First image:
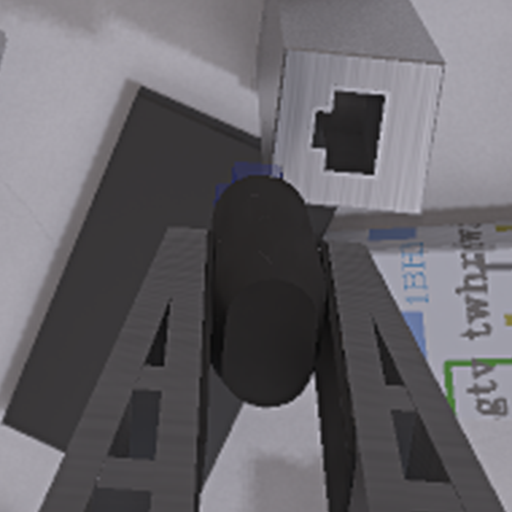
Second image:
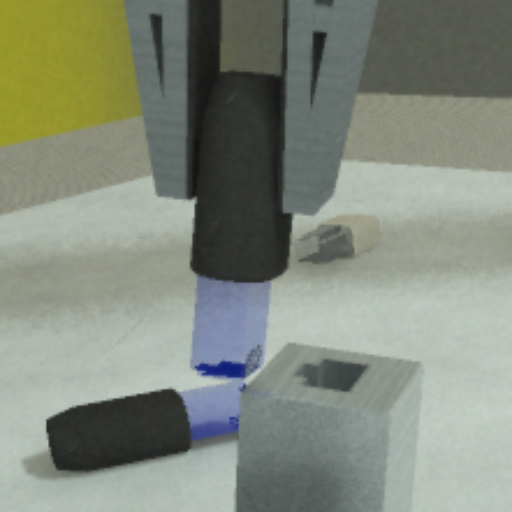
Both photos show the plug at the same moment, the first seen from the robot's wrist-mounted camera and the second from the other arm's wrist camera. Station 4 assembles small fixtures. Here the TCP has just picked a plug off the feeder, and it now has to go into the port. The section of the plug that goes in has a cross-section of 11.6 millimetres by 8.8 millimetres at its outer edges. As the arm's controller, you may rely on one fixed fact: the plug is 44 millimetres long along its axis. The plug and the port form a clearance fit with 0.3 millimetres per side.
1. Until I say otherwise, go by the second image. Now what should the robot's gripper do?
Swing the plug's back end 2 degrees to the left and 7 degrees nearer to the camera, pivoting on its tip. Shift the plug 15.8 mm to the right and 6.9 mm further from the camera. Then push it straight in.
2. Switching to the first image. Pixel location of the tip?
[253, 202]
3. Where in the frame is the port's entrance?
[354, 133]
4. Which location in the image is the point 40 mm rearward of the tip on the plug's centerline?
[268, 328]
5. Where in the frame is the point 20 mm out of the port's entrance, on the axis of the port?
[372, 195]
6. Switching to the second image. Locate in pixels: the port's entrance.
[335, 375]
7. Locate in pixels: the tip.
[230, 371]
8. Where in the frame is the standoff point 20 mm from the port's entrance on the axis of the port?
[344, 250]
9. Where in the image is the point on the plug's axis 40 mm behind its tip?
[254, 100]
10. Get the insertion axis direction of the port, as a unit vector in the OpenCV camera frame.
[-0.08, 0.95, 0.30]
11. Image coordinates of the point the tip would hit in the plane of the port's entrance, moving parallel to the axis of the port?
[230, 386]
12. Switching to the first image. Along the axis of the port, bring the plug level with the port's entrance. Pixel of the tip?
[253, 194]
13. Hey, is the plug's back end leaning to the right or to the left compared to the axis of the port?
Right
